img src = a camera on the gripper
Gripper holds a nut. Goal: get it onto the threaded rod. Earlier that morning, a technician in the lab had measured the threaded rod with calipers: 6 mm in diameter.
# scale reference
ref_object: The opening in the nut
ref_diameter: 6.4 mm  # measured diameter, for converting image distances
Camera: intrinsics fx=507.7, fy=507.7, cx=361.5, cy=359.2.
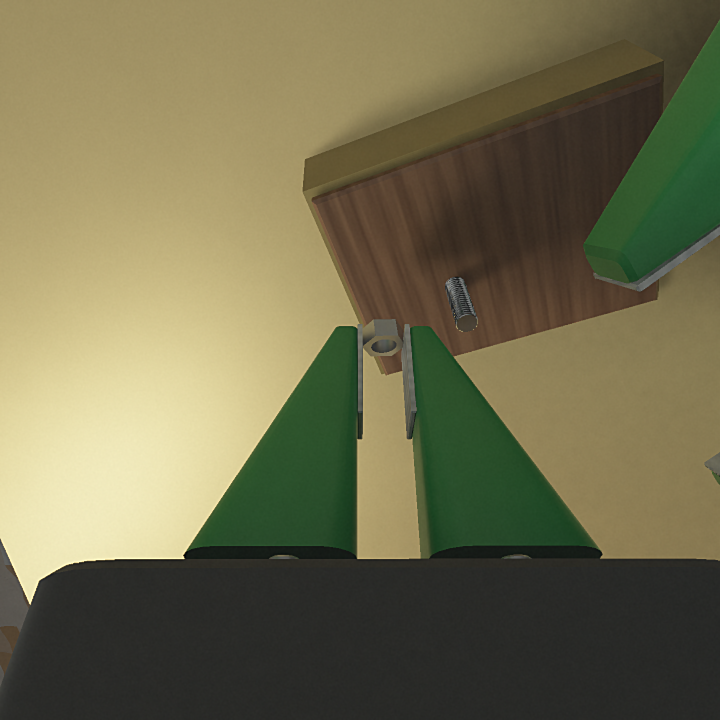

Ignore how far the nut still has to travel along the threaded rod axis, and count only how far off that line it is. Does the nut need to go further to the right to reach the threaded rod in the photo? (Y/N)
Y

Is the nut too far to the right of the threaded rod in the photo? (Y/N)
N

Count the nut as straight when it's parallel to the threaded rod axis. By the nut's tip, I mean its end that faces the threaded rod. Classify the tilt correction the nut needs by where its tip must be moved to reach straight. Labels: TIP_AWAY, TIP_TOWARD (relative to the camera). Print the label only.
TIP_AWAY

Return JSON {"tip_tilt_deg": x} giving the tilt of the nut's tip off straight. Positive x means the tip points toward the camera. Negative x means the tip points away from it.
{"tip_tilt_deg": 21}
